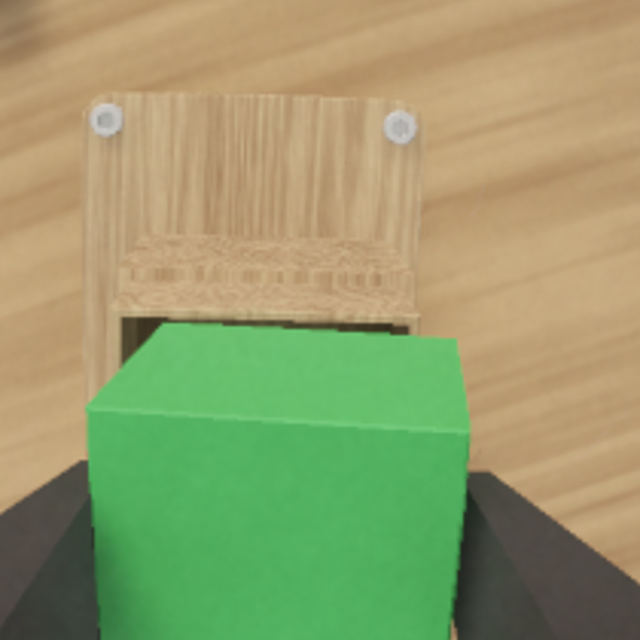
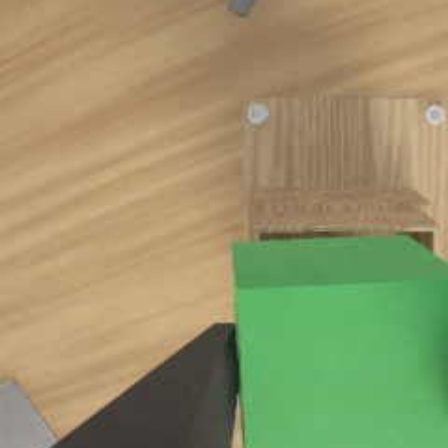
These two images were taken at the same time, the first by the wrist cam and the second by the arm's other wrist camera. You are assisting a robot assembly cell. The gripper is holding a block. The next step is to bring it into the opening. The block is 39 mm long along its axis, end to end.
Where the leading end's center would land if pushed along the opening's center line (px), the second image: (320, 316)
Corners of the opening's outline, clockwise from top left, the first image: (120, 316), (410, 324), (390, 582), (126, 577)
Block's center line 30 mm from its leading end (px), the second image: (344, 370)
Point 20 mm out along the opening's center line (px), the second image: (351, 345)
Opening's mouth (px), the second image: (346, 315)

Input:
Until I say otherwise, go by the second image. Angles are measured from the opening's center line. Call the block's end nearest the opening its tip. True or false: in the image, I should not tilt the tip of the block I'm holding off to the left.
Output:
True

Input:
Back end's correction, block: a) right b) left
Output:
b
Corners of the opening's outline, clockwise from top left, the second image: (259, 232), (434, 231), (425, 391), (263, 392)

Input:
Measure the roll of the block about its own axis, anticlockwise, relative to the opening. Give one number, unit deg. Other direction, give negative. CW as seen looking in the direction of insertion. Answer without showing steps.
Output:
0
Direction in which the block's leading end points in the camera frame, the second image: [-0.11, -0.25, 0.96]
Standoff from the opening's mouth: 4.2 mm
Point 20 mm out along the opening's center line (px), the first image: (261, 509)
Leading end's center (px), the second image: (321, 322)
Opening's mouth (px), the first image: (261, 456)
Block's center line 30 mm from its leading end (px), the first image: (280, 556)
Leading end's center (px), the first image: (304, 466)
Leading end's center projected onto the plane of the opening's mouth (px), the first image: (303, 456)
